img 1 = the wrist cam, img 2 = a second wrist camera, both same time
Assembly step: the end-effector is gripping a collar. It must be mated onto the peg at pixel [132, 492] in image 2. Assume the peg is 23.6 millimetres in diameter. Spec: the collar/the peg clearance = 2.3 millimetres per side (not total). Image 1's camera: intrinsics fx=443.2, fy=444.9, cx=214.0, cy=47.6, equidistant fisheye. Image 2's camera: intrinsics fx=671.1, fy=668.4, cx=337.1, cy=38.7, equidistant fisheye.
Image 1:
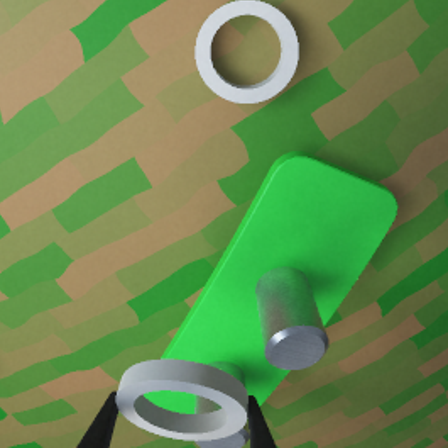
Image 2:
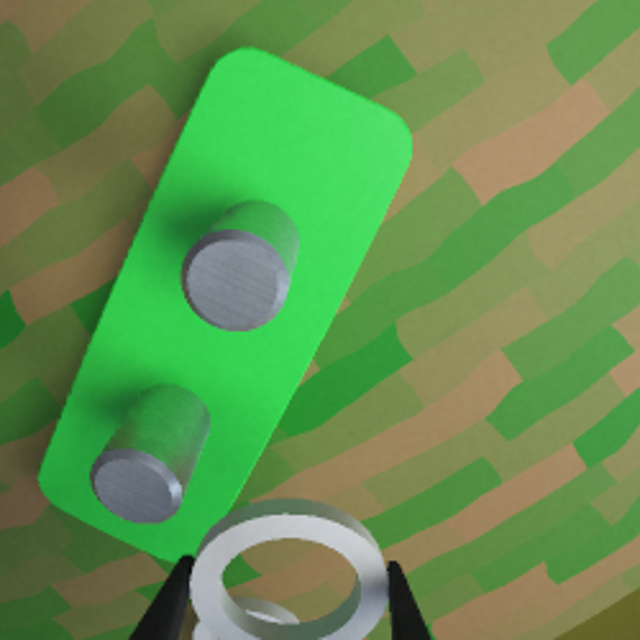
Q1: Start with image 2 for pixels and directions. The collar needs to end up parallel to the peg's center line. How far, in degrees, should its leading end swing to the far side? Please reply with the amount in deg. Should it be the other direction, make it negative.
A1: -10
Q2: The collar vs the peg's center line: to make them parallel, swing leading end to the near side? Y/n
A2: yes
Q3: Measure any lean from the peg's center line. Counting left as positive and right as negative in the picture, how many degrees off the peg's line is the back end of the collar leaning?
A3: -3°
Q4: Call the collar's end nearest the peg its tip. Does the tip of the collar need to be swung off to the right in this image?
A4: Yes.
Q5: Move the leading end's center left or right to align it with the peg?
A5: left
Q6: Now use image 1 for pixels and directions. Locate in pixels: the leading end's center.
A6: (184, 393)
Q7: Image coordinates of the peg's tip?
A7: (298, 352)
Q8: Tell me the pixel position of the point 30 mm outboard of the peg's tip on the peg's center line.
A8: (312, 413)
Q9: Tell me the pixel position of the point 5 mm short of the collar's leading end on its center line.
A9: (181, 406)
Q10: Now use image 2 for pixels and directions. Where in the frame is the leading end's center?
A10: (288, 574)
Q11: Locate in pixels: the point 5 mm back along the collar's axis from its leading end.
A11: (289, 586)
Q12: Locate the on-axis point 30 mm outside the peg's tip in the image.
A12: (94, 563)
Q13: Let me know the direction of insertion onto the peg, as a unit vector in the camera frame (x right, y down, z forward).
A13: [0.00, 0.08, 1.00]
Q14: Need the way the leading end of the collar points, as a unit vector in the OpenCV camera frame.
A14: [-0.09, 0.24, 0.97]
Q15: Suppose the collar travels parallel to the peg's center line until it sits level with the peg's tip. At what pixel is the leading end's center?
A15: (295, 517)
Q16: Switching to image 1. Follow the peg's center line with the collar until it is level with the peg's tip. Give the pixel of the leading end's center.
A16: (187, 348)
